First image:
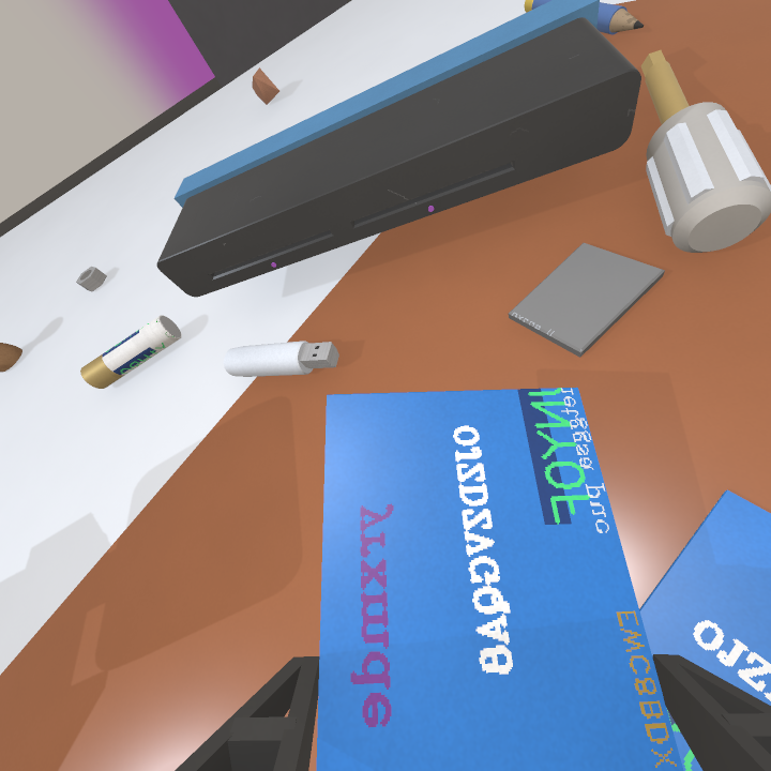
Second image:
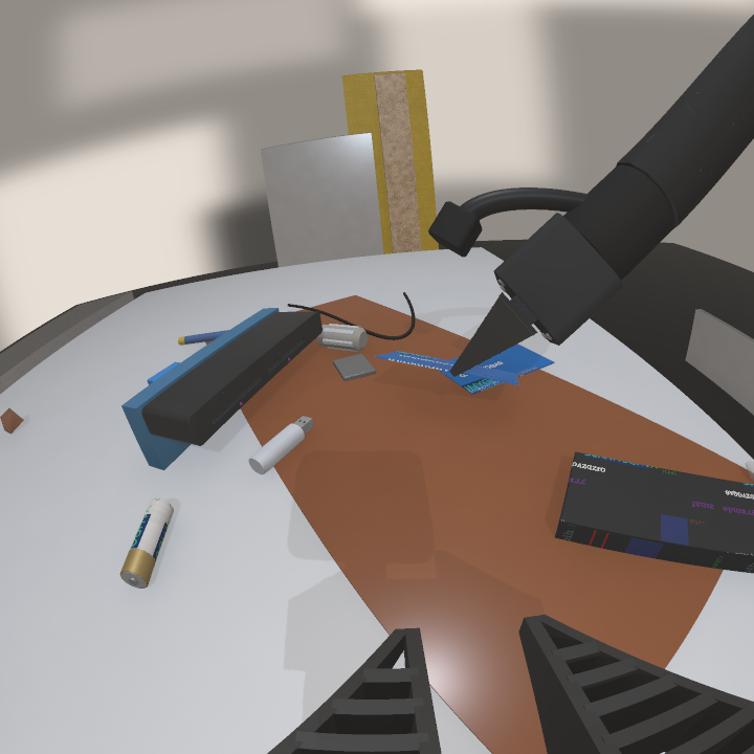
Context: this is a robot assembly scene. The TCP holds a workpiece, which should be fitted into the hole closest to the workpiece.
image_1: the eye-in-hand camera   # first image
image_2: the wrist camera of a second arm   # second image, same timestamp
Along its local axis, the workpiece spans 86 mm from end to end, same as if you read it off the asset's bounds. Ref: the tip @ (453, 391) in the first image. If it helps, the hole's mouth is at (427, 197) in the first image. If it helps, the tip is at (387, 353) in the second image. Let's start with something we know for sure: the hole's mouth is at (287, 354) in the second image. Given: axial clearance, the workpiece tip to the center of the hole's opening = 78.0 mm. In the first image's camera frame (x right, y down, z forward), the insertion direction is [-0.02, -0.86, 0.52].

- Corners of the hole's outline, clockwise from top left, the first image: (354, 221), (510, 164), (510, 169), (356, 225)
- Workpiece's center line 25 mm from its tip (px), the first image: (468, 514)
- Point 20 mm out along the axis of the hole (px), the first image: (433, 234)
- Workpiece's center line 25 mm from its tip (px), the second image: (424, 360)
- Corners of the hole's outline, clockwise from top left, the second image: (269, 369), (303, 339), (304, 340), (269, 371)
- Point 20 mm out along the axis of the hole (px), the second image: (311, 355)
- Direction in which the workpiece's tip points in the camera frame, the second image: [-0.94, -0.19, 0.28]
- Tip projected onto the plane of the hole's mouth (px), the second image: (286, 350)
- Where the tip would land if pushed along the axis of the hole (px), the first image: (424, 187)

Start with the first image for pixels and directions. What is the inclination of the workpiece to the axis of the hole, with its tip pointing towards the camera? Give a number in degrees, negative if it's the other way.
8.0

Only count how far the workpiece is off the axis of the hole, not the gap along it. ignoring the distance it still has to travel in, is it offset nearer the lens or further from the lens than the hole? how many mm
nearer the lens, 3.3 mm

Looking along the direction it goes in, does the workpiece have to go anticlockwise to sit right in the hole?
Yes

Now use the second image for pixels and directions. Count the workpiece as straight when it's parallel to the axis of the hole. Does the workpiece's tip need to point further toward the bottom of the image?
Yes
